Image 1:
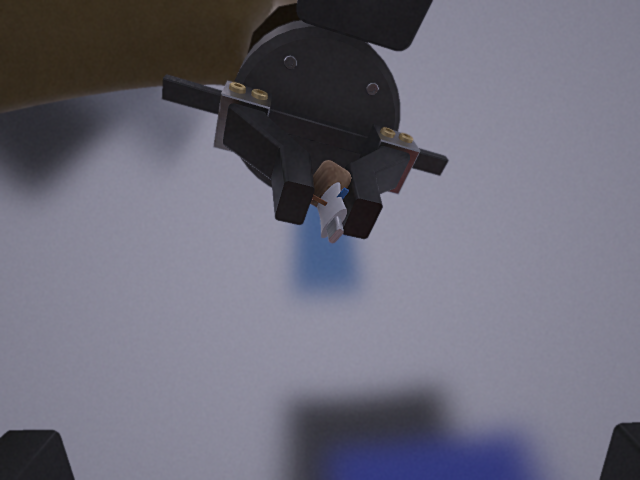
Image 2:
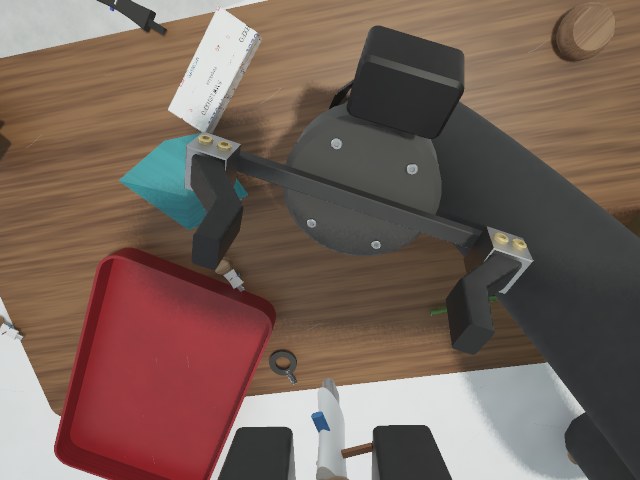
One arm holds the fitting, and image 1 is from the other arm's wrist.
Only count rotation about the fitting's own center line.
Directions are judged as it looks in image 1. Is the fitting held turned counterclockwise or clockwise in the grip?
Clockwise
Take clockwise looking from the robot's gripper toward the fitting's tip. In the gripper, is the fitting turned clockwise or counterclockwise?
Counterclockwise
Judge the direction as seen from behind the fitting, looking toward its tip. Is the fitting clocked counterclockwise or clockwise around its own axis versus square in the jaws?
Counterclockwise
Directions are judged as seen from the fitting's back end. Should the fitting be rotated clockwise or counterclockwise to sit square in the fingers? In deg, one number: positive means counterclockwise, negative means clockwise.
-18
